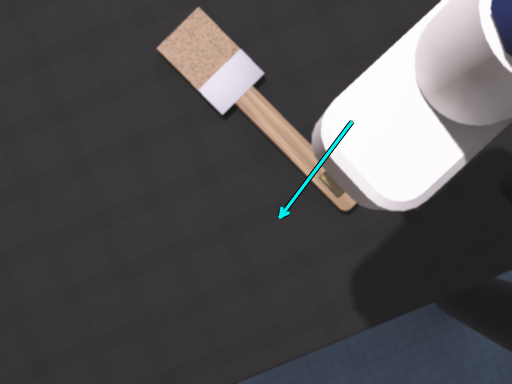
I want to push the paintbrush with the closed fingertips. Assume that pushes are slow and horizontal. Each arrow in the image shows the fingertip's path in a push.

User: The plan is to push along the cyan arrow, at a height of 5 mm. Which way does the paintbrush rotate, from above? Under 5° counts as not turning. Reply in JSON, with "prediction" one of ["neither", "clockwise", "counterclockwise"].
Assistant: {"prediction": "clockwise"}

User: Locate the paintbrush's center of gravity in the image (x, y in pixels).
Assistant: [247, 99]
